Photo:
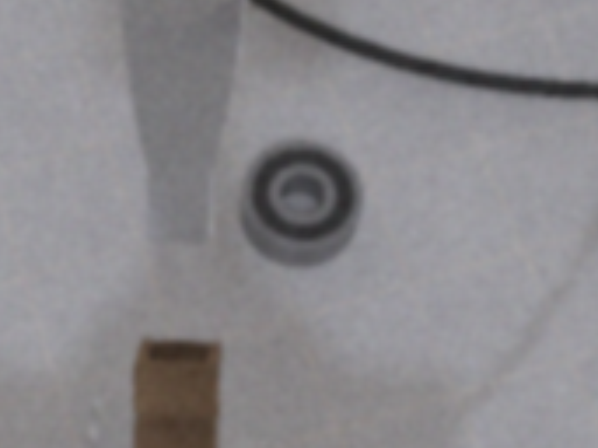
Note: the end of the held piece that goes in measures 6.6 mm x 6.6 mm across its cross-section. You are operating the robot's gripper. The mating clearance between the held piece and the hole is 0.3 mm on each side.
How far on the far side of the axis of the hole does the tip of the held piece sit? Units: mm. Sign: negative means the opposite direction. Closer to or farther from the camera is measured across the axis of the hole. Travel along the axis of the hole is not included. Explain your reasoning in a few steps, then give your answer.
Leading end at [180, 238], hole at [178, 352]
Gap along the axis ≈ 15.1 mm
Pushed straight in, it lands at [178, 370]
Its miss has a component of 18.7 px nearer to the camera
Scale that way ≈ 2.76 px/mm
Offset = 18.7 / 2.76 = 6.8 mm
Answer: -6.8

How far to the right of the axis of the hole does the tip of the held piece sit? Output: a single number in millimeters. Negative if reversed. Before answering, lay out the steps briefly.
Leading end at [180, 238], hole at [178, 352]
Gap along the axis ≈ 15.1 mm
Pushed straight in, it lands at [178, 370]
Its miss has a component of 0.0 px to the left
Scale that way ≈ 8.73 px/mm
Offset = 0.0 / 8.73 = 0.0 mm
Answer: 0.0
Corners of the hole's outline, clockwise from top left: [150, 341], [211, 344], [207, 363], [144, 360]
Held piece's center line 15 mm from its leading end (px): [183, 94]
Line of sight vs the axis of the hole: 72°
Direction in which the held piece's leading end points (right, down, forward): [-0.02, 0.94, 0.34]
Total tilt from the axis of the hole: 3°
